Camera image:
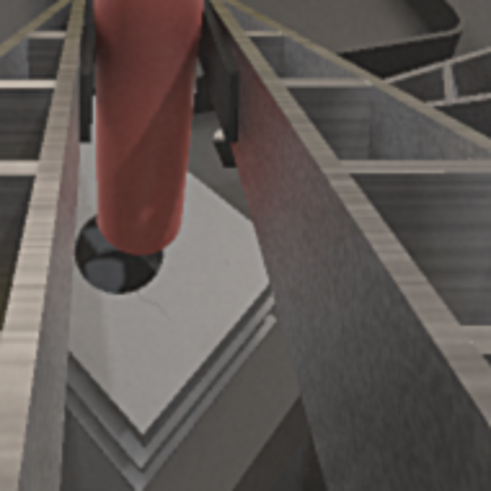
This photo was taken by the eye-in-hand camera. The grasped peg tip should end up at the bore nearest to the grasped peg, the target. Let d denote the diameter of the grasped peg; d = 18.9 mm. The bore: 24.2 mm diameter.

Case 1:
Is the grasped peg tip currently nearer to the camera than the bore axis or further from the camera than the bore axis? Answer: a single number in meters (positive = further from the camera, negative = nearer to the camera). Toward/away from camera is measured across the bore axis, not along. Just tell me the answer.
-0.0163
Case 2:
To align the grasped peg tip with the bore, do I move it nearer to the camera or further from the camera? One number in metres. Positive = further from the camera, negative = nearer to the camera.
0.0163
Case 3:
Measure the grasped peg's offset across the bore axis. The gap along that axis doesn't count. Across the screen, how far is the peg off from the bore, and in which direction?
4.7 mm to the right
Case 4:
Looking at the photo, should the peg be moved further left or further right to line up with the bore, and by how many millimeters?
Further left, 4.7 mm
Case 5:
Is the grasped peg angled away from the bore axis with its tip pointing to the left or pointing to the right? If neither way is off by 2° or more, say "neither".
neither
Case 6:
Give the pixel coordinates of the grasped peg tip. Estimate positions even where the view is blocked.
(139, 218)
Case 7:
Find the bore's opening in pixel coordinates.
(119, 249)
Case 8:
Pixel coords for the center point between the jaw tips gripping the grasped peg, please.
(145, 21)
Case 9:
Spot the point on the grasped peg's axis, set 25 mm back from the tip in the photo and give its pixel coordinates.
(142, 143)
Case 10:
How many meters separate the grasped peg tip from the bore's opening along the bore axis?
0.0389 m
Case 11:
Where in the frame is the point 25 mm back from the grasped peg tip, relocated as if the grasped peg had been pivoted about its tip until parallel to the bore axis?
(142, 143)
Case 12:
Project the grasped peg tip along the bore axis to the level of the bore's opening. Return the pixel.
(135, 312)
